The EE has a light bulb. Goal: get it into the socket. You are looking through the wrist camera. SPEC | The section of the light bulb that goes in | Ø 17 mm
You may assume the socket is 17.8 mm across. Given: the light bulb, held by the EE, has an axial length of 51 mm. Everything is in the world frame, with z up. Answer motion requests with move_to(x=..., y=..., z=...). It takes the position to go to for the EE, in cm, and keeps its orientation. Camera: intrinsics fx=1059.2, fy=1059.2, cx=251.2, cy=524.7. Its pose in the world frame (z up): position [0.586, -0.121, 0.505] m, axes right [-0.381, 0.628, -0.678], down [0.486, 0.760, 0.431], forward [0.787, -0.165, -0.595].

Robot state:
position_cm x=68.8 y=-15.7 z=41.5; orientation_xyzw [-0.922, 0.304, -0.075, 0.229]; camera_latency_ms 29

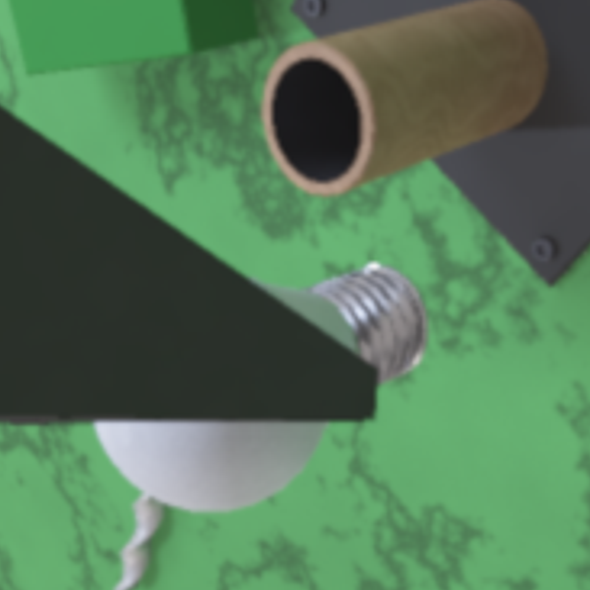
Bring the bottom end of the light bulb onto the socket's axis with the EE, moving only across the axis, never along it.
move_to(x=67.7, y=-18.5, z=41.5)
